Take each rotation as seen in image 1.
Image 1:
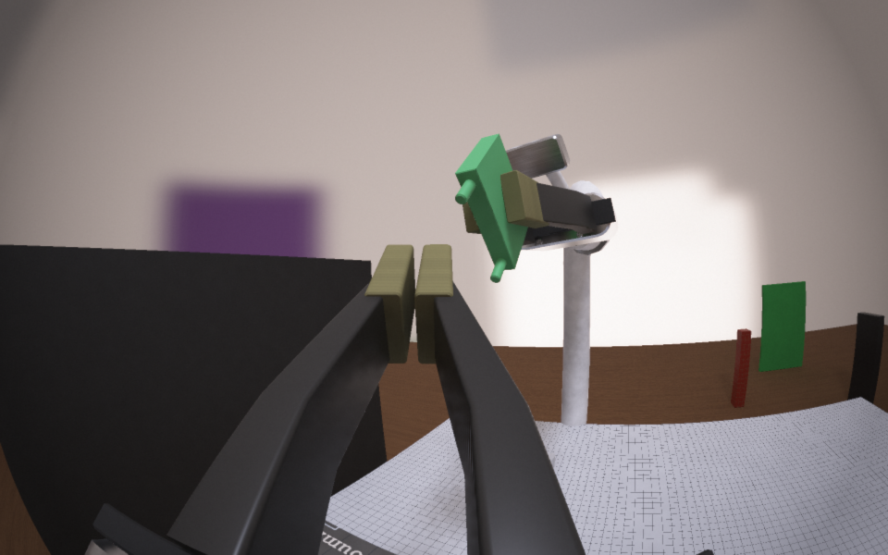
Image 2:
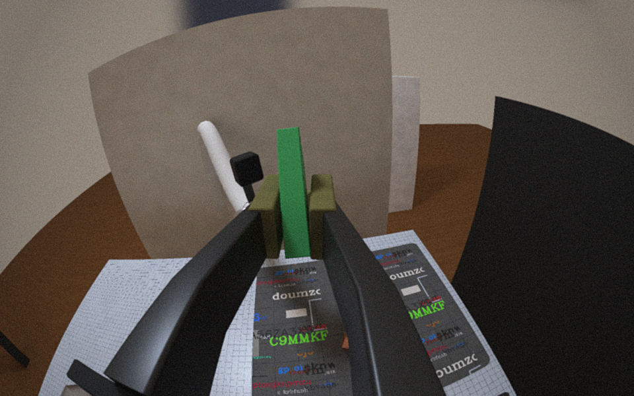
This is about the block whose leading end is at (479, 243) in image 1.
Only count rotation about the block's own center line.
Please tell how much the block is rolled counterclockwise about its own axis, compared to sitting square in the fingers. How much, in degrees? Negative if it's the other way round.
-6.2
